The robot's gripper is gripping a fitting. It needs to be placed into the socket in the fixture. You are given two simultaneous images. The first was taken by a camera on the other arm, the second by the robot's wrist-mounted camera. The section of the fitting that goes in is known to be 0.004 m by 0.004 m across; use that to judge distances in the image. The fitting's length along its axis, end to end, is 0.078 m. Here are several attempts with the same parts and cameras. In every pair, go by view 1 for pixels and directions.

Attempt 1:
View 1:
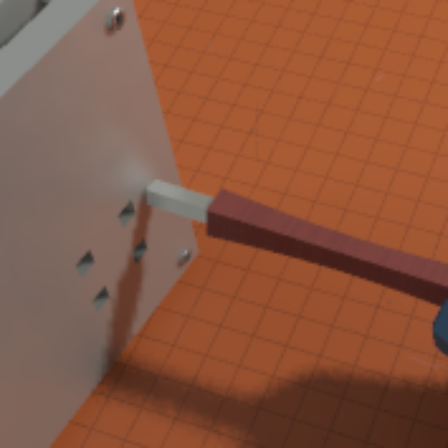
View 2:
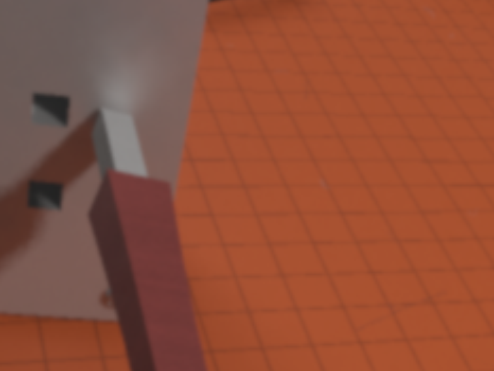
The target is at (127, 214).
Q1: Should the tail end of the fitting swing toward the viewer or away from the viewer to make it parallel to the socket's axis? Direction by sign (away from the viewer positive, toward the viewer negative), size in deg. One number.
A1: -5
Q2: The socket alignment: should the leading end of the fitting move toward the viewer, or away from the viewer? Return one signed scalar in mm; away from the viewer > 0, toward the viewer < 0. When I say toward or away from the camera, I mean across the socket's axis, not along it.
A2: -4.3
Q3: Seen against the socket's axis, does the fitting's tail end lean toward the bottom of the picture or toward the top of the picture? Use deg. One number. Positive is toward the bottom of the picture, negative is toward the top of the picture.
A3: -6
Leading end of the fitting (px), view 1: (150, 191)

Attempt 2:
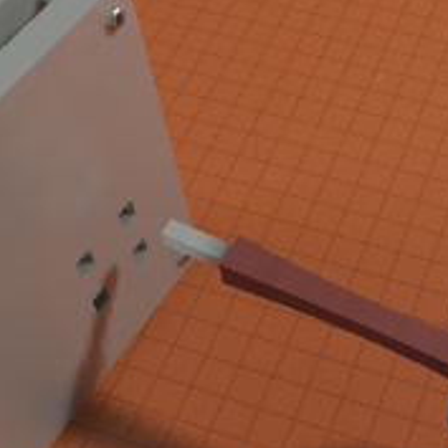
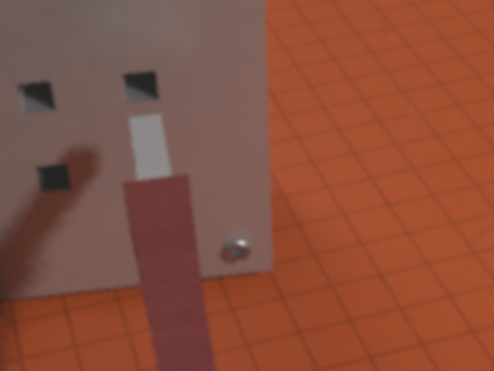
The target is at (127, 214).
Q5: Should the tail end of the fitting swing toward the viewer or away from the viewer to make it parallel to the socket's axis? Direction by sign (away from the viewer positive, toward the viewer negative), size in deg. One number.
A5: -3
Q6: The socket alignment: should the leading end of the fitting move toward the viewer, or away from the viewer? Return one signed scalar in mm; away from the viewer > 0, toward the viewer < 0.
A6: 0.0
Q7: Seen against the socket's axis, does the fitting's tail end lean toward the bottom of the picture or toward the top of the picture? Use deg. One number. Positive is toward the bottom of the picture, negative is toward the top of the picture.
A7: -1
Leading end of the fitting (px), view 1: (167, 231)

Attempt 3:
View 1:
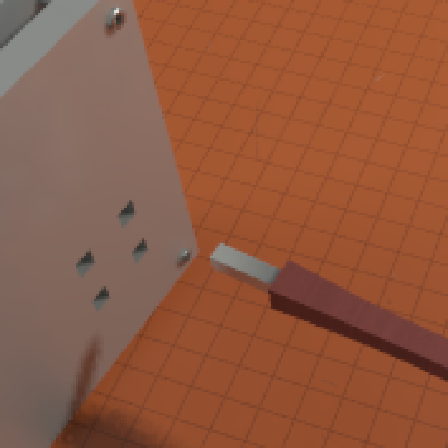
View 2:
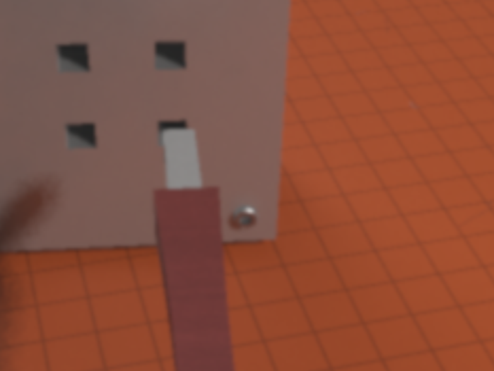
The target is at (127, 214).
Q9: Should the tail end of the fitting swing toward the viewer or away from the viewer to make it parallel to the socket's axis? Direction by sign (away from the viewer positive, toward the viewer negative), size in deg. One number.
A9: 0
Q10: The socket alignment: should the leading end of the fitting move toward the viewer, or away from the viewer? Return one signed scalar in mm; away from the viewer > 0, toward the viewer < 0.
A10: -0.1
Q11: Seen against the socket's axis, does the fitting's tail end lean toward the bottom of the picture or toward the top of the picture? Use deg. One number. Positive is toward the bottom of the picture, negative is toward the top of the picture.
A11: 0
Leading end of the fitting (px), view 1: (216, 255)

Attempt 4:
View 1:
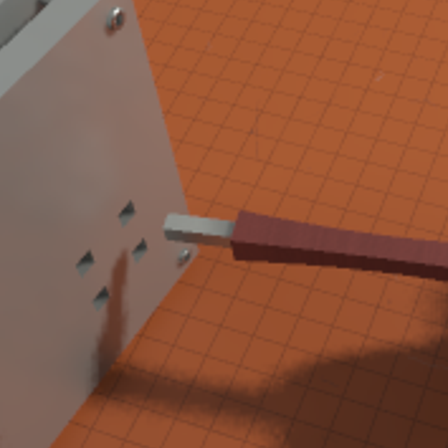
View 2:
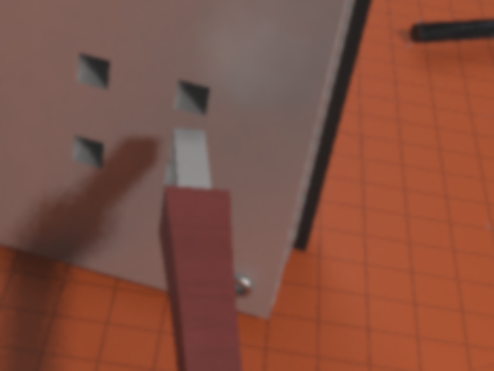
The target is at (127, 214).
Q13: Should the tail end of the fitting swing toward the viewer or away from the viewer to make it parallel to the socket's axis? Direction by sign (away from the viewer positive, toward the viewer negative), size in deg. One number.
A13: -9
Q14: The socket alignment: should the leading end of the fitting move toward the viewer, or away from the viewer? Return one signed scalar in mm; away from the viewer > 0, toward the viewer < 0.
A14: -1.9
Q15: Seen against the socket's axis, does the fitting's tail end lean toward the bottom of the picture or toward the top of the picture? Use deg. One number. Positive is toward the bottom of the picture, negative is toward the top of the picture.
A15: -17
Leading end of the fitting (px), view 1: (167, 226)
